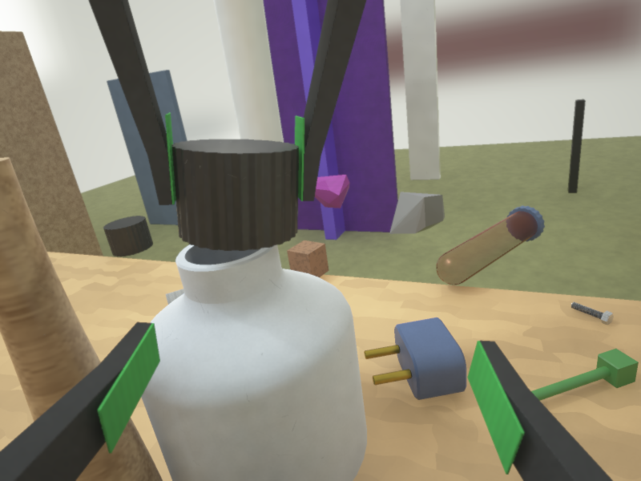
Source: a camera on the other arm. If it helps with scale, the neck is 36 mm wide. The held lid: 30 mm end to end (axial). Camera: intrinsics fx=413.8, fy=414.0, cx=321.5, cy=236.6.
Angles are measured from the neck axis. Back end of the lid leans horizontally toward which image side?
Right
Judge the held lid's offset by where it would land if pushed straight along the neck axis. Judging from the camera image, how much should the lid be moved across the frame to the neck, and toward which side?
5.8 mm toward the left
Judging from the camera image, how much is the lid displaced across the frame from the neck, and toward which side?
5.8 mm toward the right
